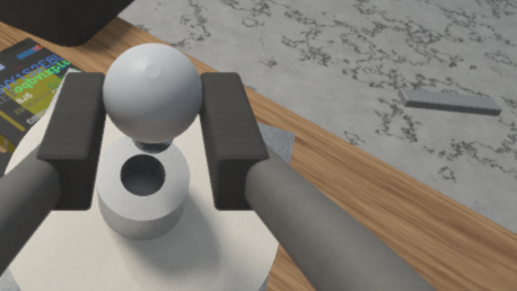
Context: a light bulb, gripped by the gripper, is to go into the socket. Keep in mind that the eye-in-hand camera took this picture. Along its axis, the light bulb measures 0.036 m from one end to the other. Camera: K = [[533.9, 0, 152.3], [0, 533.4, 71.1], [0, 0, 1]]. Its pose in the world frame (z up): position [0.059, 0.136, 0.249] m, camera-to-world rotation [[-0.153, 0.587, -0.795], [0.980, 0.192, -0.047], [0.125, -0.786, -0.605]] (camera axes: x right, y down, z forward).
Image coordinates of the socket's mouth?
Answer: (142, 174)
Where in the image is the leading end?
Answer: (152, 132)
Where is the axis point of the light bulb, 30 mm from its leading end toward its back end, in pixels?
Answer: (152, 84)
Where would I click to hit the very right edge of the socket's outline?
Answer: (165, 175)
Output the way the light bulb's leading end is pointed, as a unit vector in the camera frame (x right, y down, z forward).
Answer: [0.00, 0.44, 0.90]
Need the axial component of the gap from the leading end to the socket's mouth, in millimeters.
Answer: 16.8 mm
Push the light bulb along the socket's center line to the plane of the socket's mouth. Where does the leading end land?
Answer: (150, 161)
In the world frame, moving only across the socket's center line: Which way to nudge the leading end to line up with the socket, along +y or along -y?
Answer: -y
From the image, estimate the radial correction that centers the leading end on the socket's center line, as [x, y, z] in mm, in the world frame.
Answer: [4.2, -1.4, -1.4]
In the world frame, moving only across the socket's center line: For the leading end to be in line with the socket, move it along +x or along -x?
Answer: +x
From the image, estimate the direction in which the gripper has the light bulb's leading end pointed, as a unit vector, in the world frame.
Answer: [-0.45, 0.04, -0.89]
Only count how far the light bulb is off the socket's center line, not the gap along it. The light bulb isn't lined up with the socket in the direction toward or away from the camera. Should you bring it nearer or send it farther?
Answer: Nearer
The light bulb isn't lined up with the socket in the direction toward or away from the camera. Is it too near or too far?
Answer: Too far
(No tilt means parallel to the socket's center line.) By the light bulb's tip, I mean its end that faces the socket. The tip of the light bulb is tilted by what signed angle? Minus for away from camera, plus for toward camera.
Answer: -9°
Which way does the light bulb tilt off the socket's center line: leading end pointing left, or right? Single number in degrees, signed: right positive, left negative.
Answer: +2
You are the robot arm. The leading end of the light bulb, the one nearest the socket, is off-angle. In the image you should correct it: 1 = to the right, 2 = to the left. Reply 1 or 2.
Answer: 2
